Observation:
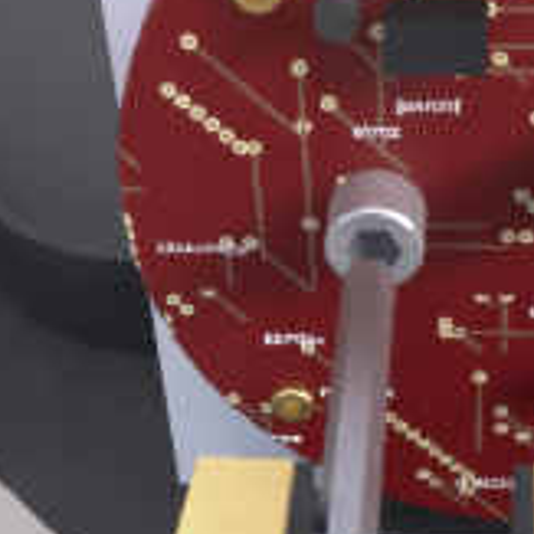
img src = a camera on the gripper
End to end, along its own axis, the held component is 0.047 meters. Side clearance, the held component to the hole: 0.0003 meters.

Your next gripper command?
It's lined up and straight, so push it straight in.
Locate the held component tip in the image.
(369, 275)
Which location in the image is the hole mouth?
(373, 251)
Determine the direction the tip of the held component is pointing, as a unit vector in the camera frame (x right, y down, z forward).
[0.02, -0.70, 0.71]
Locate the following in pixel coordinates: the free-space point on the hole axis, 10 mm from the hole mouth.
(368, 306)
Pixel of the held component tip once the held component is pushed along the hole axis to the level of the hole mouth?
(372, 250)
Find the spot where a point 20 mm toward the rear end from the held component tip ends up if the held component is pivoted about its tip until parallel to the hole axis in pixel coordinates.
(358, 394)
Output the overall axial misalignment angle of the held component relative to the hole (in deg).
0
